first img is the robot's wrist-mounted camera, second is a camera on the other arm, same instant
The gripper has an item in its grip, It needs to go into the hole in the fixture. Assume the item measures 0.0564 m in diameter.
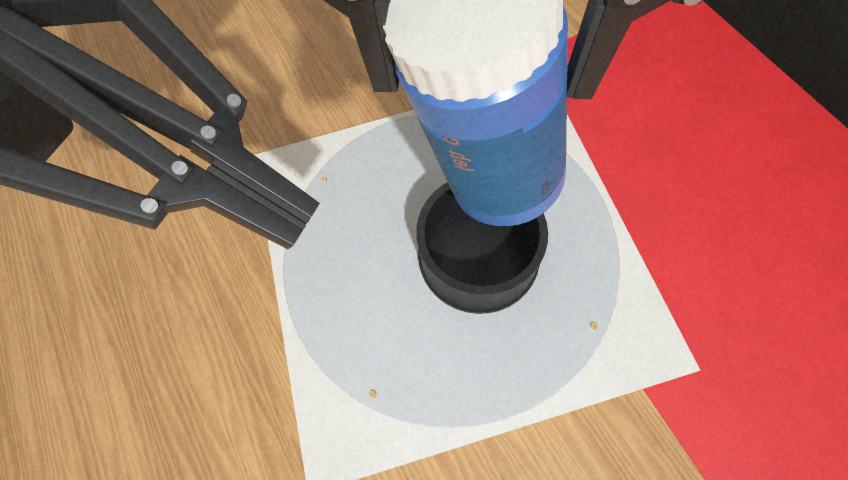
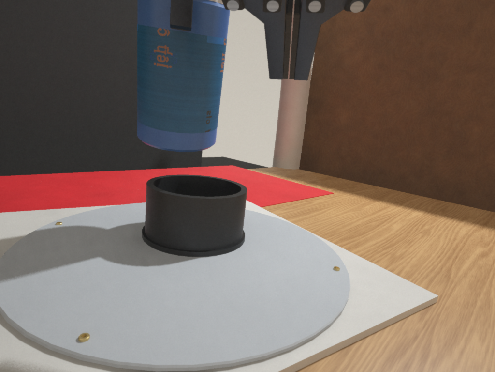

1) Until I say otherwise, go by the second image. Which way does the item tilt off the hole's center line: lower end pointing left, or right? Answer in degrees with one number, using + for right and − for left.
0

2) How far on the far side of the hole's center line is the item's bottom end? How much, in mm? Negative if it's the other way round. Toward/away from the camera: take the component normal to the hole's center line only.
10

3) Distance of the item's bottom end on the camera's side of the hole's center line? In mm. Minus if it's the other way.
-10

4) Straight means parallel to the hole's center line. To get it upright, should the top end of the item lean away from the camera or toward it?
away

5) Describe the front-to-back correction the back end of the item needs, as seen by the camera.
Leaning away from the camera
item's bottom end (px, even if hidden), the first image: (507, 176)
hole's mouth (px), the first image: (481, 230)
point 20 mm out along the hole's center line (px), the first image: (483, 215)
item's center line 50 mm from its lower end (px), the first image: (493, 114)
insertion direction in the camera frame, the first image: [0.07, 0.37, 0.93]
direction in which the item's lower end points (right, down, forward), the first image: [0.28, 0.38, 0.88]
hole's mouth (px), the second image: (198, 184)
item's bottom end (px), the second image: (177, 139)
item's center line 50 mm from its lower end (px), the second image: (181, 68)
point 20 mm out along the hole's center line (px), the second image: (200, 158)
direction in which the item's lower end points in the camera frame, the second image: [-0.15, 0.90, 0.42]
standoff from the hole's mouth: 31 mm
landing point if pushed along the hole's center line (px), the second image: (175, 180)
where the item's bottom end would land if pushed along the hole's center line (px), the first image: (501, 204)
